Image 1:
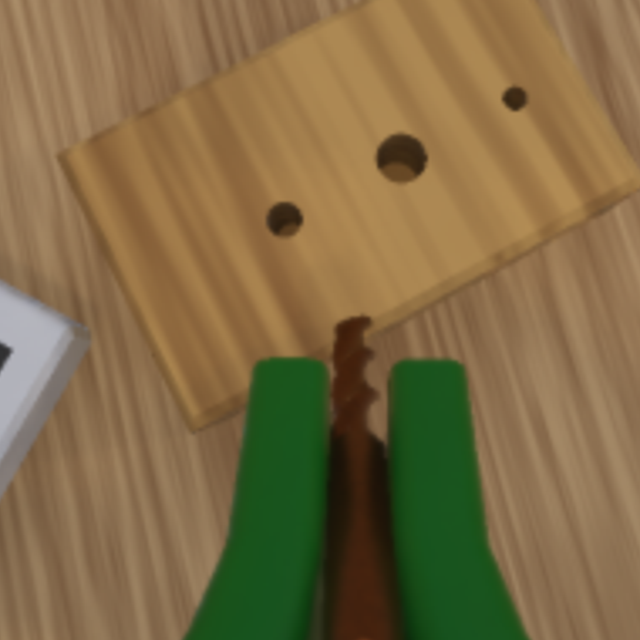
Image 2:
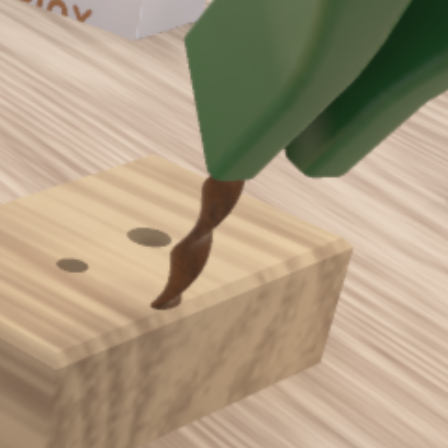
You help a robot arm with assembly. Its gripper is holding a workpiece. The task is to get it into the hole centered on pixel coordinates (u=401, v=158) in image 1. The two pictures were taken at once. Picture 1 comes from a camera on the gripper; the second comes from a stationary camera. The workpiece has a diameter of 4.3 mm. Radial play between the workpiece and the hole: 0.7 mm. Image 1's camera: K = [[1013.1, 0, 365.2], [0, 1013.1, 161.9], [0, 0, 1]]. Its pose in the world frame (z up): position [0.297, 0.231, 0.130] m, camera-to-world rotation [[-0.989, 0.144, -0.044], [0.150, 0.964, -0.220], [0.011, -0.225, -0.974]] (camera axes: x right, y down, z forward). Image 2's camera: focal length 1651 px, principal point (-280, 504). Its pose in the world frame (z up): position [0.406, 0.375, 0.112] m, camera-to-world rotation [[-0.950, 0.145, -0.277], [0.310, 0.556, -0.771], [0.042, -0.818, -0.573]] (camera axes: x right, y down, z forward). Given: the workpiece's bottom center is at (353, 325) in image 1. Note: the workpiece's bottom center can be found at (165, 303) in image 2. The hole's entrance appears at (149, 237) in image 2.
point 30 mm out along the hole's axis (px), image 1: (417, 76)
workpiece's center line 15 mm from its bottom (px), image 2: (209, 215)
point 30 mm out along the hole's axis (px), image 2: (196, 10)
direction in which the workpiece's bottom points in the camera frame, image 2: [-0.11, 0.57, 0.82]
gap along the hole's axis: 1 mm
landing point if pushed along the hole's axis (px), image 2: (165, 306)
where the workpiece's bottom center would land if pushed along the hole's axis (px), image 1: (353, 326)
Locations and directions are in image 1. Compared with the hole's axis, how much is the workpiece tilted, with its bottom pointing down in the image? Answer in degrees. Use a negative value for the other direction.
-21
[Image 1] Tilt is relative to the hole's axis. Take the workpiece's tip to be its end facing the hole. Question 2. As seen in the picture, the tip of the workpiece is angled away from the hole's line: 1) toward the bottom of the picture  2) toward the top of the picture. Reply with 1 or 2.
2
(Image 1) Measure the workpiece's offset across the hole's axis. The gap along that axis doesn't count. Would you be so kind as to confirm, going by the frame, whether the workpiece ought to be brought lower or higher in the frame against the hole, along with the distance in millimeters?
Higher, 19 mm
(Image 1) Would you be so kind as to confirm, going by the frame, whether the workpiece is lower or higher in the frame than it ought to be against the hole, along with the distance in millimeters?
Lower, 19 mm
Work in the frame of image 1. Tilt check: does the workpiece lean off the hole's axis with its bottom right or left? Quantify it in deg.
1° left
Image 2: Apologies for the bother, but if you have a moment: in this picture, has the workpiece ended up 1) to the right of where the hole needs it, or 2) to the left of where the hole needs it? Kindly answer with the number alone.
1
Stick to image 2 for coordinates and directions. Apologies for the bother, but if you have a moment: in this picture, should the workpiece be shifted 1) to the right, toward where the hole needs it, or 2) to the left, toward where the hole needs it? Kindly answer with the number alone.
2
